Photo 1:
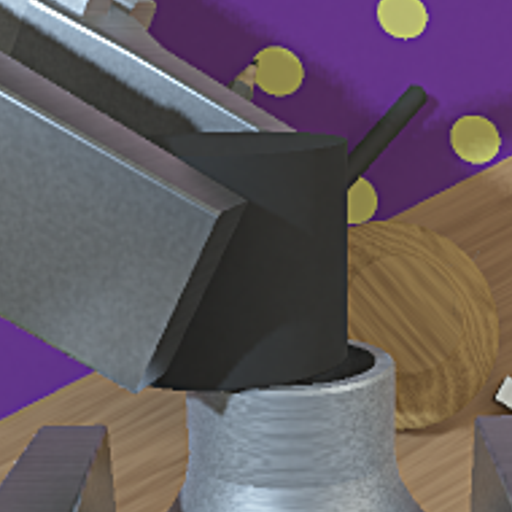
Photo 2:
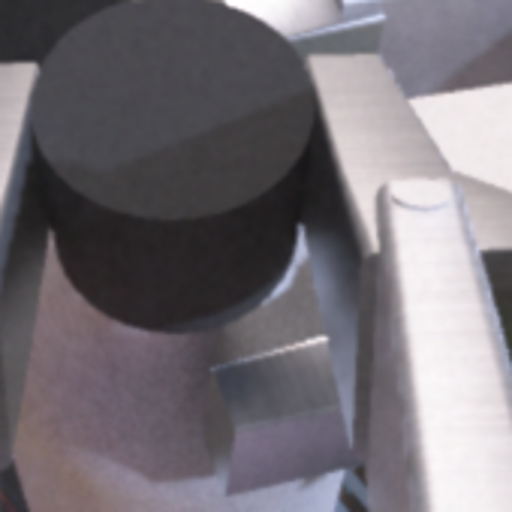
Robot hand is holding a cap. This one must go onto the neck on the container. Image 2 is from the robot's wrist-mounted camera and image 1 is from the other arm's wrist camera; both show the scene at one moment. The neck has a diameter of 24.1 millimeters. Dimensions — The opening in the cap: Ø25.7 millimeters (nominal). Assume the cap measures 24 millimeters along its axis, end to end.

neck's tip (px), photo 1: (289, 360)
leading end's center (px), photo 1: (225, 355)
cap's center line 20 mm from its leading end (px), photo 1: (217, 177)
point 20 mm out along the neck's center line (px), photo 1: (285, 179)
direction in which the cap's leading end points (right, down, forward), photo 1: [0.02, 0.92, 0.39]
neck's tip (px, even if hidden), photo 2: (173, 170)
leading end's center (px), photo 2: (175, 224)
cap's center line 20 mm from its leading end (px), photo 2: (173, 121)
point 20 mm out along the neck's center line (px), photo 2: (170, 63)
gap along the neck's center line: 0.1 mm
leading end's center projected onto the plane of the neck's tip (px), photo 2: (175, 225)
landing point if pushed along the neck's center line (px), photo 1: (225, 357)

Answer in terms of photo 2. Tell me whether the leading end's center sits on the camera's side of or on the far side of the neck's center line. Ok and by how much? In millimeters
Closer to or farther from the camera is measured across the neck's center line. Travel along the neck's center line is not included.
camera's side, 7.8 mm

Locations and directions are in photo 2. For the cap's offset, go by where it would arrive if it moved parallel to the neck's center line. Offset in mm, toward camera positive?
7.8 mm
